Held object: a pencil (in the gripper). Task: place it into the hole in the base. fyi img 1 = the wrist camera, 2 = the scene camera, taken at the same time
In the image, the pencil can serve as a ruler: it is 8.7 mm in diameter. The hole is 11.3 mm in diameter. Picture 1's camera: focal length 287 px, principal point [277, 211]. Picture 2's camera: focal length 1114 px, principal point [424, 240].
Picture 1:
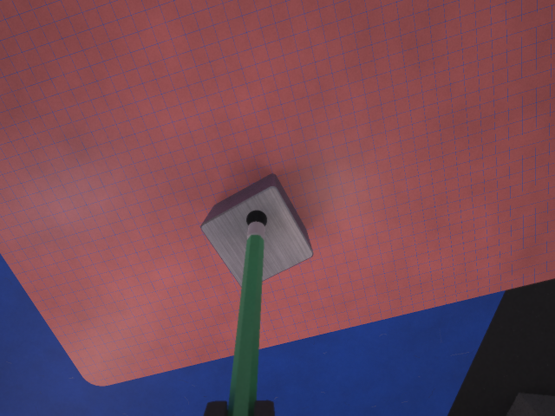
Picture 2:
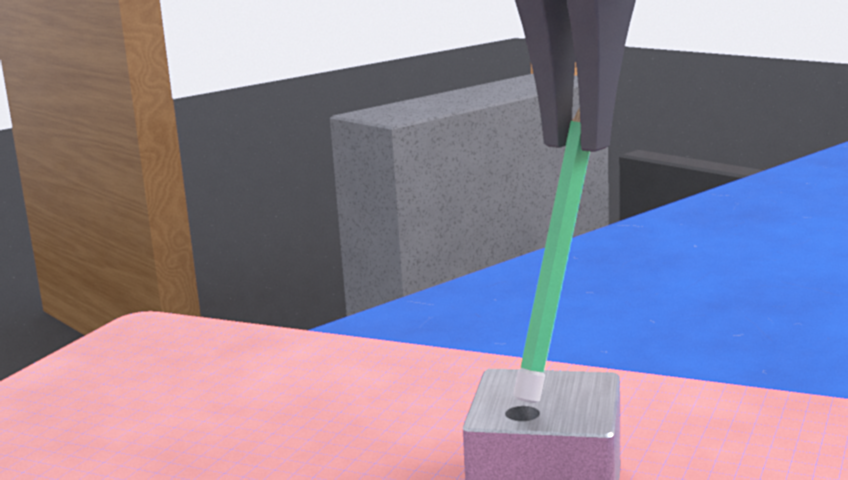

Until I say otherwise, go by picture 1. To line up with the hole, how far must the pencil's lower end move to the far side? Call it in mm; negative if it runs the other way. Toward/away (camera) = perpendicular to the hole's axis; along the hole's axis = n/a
-2.2
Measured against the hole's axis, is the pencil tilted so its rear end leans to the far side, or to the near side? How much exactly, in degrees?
far side, 22 deg
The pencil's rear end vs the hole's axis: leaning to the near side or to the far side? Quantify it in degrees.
far side, 22 deg
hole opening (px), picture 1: [256, 220]
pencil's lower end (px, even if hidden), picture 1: [256, 226]
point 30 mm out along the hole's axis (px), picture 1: [253, 243]
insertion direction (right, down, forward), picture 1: [-0.02, -0.32, 0.95]
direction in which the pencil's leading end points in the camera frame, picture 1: [0.00, -0.65, 0.76]
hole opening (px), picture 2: [522, 413]
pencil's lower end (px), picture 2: [525, 400]
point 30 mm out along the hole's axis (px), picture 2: [519, 326]
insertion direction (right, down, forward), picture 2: [0.06, 0.95, 0.30]
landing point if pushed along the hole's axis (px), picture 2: [526, 410]
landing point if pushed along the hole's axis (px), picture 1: [257, 223]
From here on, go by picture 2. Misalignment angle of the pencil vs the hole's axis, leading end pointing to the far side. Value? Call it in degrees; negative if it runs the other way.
-17
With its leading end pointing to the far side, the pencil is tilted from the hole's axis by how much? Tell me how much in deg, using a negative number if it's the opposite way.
-17
